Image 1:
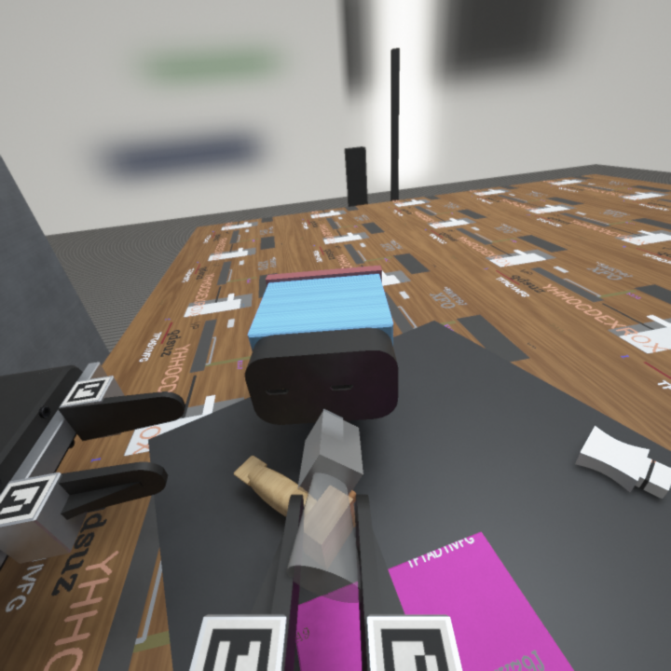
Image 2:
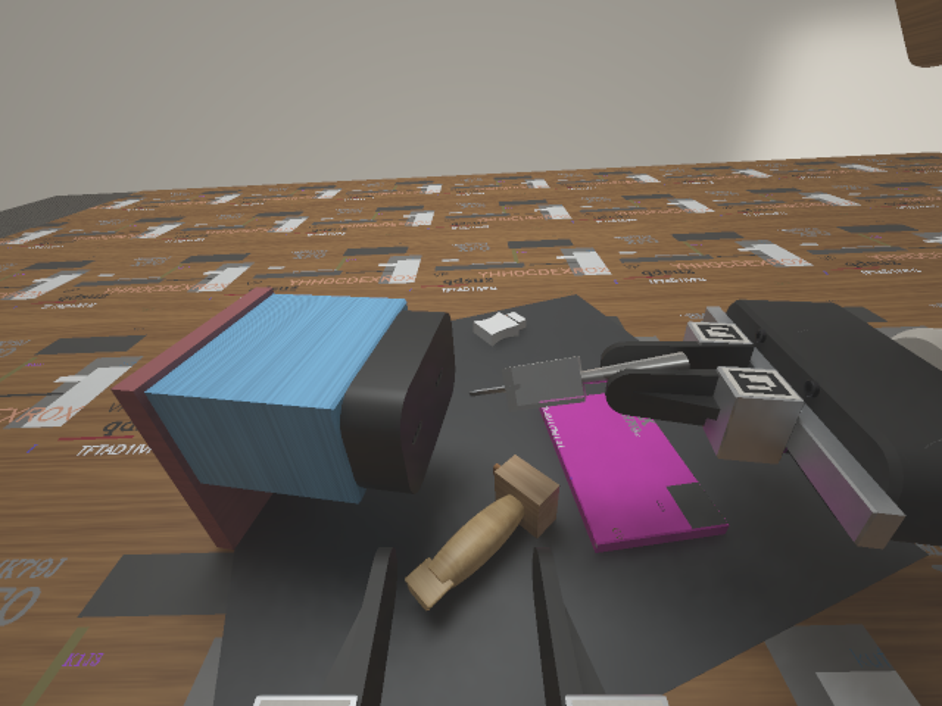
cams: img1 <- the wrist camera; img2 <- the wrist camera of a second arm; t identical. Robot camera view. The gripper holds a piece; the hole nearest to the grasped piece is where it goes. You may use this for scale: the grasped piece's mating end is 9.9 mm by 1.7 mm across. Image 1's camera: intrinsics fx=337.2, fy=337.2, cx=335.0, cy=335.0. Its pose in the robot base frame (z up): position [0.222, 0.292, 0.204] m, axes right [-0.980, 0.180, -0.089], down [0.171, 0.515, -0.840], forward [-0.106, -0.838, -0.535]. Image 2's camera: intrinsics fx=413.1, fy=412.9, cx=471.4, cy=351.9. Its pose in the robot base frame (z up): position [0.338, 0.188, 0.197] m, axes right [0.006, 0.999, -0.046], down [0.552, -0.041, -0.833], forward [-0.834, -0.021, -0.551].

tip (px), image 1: [332, 414]
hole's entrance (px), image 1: [341, 387]
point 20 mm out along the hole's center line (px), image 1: [342, 419]
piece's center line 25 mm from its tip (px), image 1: [331, 450]
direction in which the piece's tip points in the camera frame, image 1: [0.01, -0.30, 0.95]
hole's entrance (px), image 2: [439, 378]
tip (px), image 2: [473, 393]
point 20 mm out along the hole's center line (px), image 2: [488, 382]
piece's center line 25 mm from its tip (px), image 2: [536, 384]
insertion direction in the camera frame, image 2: [-0.98, -0.06, 0.17]
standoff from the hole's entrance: 14.4 mm
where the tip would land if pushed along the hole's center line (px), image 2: [437, 390]
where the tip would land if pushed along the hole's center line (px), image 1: [332, 392]
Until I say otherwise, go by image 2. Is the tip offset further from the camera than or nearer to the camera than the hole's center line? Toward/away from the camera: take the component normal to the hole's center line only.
nearer
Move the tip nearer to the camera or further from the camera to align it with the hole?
further
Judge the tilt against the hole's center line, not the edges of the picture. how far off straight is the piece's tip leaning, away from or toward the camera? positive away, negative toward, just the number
+9°
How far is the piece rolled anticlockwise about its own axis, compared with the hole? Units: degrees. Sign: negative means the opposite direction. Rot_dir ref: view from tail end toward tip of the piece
-33
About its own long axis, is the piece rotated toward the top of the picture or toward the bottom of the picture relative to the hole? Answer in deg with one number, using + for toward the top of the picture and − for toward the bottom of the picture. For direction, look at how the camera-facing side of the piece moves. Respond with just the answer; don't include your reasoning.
33
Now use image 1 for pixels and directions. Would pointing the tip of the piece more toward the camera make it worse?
No
